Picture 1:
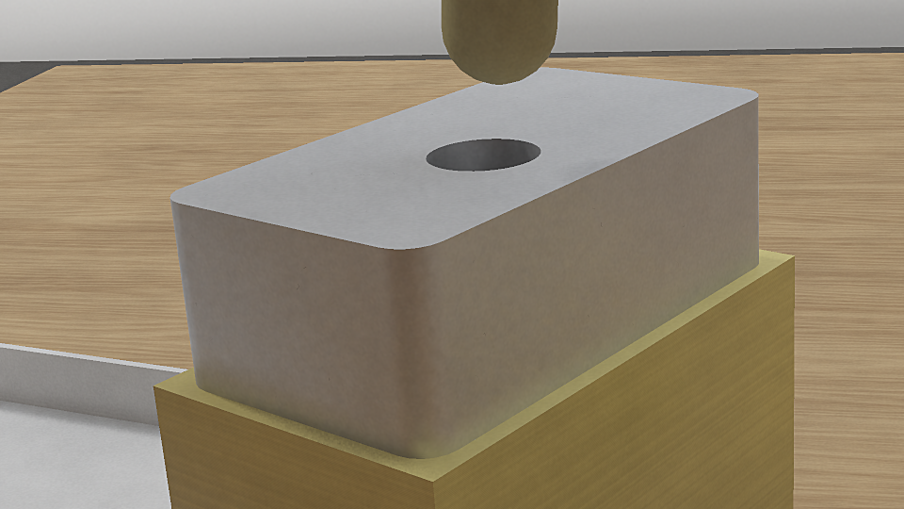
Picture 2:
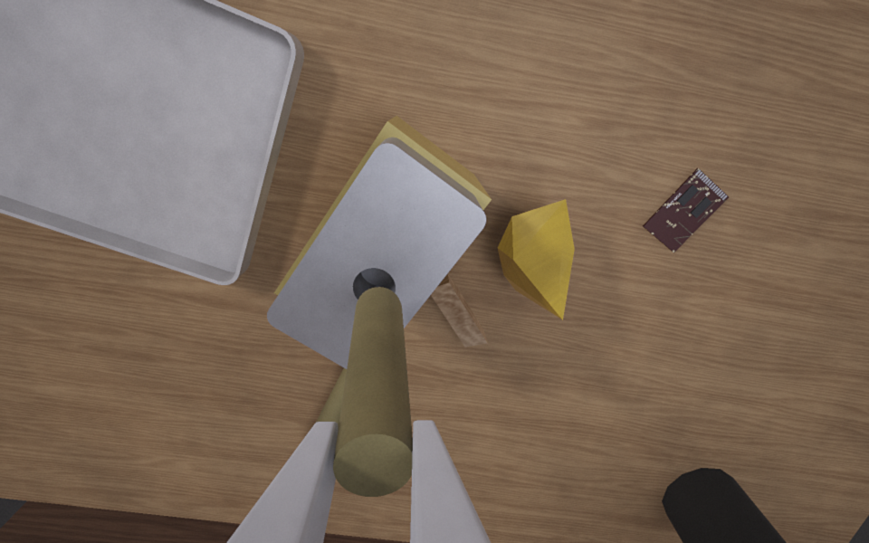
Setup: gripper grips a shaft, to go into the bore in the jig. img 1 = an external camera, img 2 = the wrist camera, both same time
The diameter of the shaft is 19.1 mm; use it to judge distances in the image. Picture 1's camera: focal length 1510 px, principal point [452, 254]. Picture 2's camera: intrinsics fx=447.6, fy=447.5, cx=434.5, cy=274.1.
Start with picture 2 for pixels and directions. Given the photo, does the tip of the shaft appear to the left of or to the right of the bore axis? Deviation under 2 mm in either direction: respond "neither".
Right
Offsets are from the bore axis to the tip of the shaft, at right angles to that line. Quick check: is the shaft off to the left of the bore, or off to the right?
It's off to the right.
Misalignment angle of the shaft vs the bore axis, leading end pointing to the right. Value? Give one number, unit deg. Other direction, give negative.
-4.3
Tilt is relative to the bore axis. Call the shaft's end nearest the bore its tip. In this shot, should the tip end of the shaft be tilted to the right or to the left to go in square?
It should be tilted to the right.
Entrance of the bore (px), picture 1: [483, 154]
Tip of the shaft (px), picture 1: [498, 82]
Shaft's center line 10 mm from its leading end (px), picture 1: [499, 22]
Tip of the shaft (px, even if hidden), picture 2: [379, 300]
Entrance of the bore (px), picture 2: [374, 288]
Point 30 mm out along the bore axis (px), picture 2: [366, 317]
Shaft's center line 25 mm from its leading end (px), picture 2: [378, 328]
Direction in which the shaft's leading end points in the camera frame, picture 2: [-0.10, -0.36, 0.93]
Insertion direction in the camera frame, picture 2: [-0.03, -0.36, 0.93]
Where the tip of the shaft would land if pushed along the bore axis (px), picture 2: [381, 289]
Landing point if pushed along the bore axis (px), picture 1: [502, 154]
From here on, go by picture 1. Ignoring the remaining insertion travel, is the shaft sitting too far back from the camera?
No.
